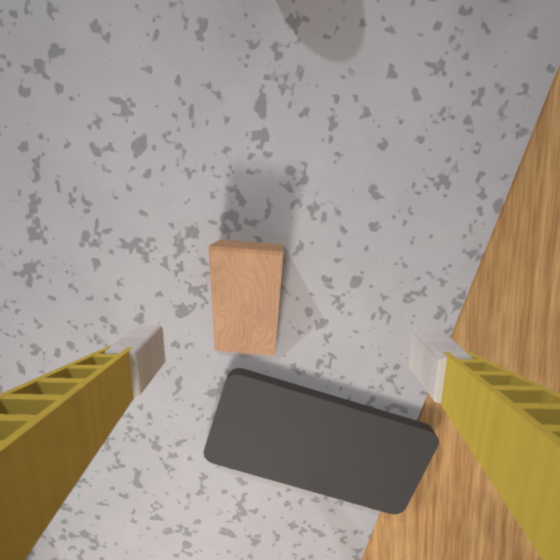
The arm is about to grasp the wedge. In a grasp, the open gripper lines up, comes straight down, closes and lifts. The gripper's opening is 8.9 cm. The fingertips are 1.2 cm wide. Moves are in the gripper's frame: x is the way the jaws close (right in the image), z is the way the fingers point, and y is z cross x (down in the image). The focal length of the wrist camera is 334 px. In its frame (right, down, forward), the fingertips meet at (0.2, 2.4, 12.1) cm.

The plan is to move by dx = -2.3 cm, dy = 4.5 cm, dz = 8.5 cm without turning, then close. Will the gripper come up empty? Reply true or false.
true

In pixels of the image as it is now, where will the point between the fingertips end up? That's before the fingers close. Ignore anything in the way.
(250, 353)
